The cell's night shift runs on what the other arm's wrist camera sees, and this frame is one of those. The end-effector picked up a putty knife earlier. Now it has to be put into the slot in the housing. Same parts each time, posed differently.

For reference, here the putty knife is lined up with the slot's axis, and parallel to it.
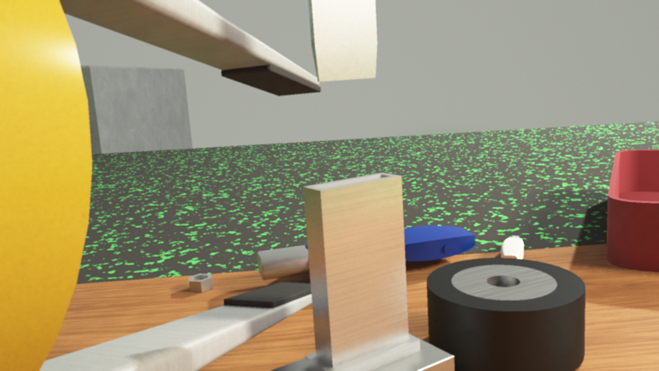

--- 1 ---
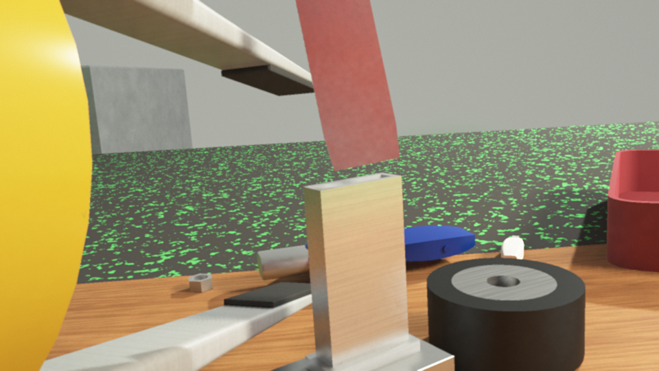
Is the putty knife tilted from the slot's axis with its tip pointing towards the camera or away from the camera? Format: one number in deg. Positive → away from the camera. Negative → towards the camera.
-11

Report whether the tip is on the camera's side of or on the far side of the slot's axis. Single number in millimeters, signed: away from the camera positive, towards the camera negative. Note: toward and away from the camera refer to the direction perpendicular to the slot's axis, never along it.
-2

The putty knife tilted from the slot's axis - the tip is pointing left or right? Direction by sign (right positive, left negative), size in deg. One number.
9

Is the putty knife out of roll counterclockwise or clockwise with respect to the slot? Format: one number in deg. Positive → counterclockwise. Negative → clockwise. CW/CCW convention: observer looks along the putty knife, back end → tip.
-29
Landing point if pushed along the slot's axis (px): (368, 181)
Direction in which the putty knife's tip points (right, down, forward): [0.21, 0.98, -0.02]

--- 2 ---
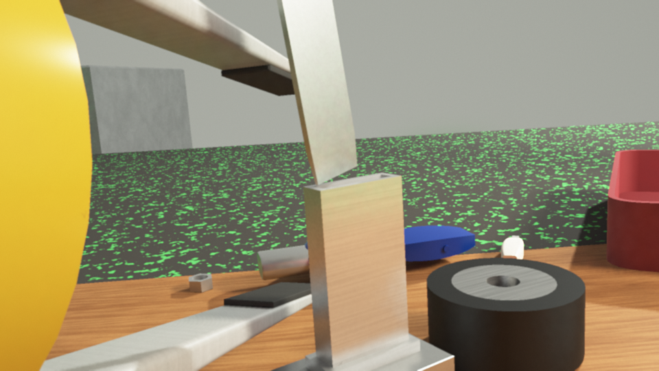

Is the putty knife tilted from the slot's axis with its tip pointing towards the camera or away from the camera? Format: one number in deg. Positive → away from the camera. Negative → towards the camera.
4

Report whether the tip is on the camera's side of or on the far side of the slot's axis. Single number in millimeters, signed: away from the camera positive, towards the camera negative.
1

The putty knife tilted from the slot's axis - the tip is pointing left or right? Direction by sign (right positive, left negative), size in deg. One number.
6

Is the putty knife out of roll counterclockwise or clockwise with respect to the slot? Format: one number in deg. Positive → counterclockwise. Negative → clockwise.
19
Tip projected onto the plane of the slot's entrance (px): (337, 181)
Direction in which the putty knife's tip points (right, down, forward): [0.18, 0.95, 0.24]

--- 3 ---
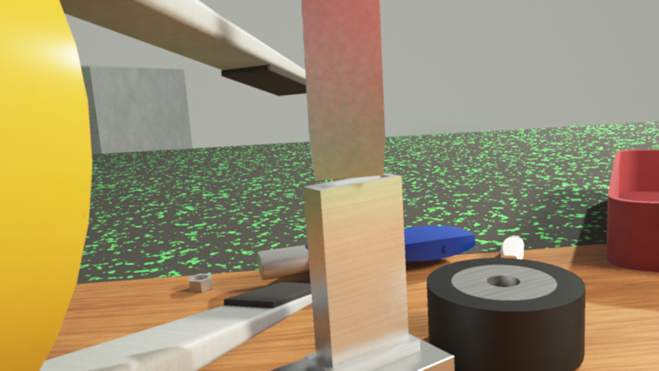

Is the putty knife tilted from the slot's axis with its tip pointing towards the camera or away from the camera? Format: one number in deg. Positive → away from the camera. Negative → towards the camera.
-2

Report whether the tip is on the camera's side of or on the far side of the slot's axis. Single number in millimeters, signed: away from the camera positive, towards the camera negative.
-6

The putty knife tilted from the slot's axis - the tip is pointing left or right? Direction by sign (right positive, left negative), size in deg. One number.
0

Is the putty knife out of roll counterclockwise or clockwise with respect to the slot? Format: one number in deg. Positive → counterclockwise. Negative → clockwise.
-25
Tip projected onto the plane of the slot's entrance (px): (349, 185)
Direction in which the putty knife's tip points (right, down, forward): [0.06, 0.99, 0.15]
